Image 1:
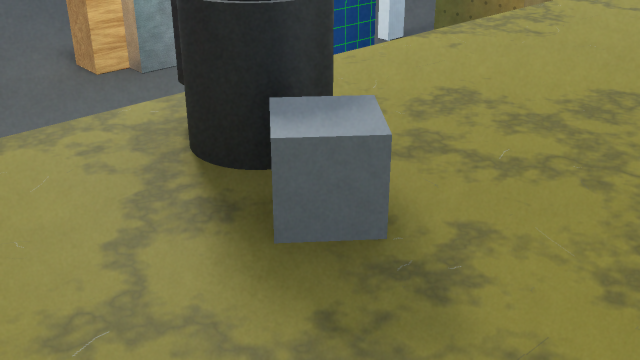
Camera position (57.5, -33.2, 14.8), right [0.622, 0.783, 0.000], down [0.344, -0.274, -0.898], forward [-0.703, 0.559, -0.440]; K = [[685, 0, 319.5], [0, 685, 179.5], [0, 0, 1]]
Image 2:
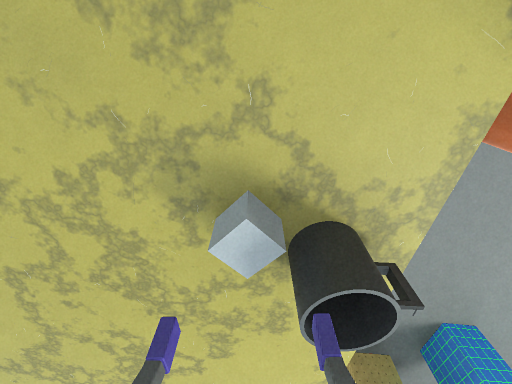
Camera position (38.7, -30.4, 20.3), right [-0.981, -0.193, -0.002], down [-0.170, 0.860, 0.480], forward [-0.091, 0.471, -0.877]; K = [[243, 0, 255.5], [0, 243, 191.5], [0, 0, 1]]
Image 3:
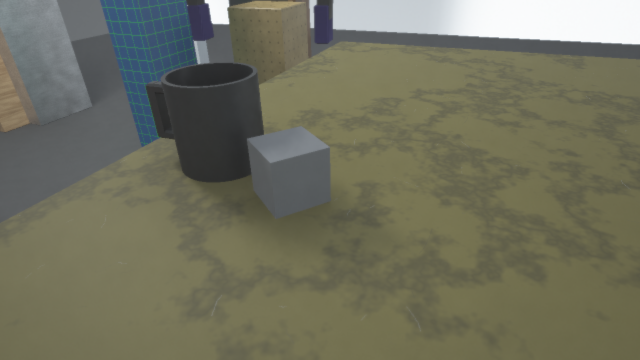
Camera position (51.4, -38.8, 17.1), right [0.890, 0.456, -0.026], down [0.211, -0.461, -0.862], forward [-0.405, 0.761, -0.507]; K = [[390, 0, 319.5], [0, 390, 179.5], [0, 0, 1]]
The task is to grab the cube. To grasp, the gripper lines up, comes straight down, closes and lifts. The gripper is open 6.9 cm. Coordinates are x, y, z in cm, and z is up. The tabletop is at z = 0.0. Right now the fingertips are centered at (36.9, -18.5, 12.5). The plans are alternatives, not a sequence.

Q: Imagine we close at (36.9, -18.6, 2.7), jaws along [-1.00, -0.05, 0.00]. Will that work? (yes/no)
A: no

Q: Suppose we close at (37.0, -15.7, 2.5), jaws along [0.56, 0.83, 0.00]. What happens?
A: It's held firmly, and lifts cleanly.

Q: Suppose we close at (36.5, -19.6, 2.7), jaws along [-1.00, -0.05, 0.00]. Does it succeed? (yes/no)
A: no

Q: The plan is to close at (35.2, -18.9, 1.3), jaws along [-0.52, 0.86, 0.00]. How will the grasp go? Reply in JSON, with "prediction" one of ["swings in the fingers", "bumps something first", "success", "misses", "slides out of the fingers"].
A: {"prediction": "slides out of the fingers"}

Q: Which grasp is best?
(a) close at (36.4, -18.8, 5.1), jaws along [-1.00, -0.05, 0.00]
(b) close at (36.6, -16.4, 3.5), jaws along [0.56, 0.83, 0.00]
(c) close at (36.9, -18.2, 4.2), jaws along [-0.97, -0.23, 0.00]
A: (b)

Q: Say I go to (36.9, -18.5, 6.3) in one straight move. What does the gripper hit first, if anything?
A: Nothing

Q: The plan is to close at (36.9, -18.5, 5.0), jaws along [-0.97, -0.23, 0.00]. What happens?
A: The fingers miss it, and close on air.

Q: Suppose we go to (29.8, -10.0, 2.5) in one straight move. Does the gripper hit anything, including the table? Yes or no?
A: Yes

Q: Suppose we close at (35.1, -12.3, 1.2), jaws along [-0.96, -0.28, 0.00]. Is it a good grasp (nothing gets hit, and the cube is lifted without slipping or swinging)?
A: No.

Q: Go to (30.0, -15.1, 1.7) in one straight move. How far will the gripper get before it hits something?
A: About 6.3 cm
